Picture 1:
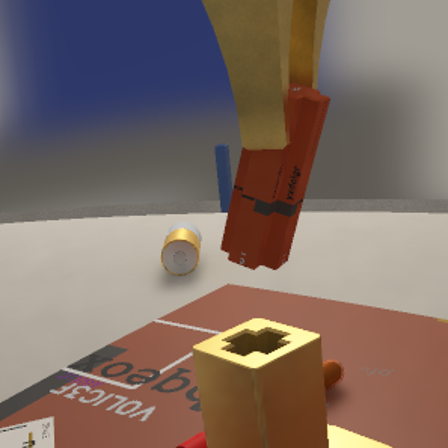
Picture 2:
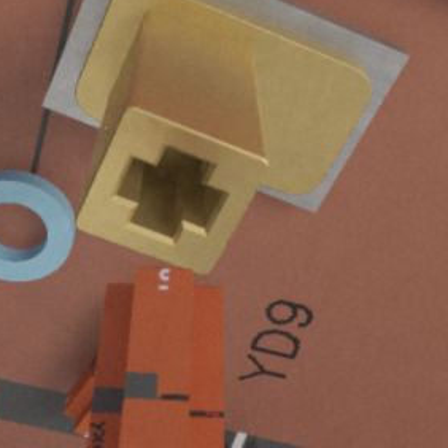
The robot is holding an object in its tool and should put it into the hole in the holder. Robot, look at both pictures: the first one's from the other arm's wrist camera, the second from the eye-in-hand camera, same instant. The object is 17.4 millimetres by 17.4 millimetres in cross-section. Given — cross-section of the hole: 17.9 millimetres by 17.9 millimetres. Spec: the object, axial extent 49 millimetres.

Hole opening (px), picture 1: (256, 341)
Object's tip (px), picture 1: (253, 256)
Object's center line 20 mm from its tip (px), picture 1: (269, 190)
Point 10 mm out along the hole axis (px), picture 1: (252, 309)
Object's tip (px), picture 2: (165, 297)
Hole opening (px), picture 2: (169, 196)
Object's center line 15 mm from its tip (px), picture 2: (159, 393)
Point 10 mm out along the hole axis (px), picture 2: (166, 228)
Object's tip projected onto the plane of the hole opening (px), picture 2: (172, 204)
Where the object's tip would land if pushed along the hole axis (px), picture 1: (262, 340)
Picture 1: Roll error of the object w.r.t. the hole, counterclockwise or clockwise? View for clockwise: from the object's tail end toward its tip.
Counterclockwise
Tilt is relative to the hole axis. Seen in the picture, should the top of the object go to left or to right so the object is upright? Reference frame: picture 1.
left
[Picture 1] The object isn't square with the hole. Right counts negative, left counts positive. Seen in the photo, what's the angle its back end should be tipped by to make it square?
17°
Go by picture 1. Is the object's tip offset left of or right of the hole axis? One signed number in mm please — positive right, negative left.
+2
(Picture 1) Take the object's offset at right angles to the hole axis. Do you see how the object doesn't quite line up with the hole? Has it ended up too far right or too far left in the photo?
It's ended up too far right.
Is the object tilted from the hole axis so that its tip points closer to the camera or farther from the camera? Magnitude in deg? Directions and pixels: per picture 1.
9° farther
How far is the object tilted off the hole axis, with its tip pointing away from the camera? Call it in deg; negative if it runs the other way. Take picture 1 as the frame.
+9
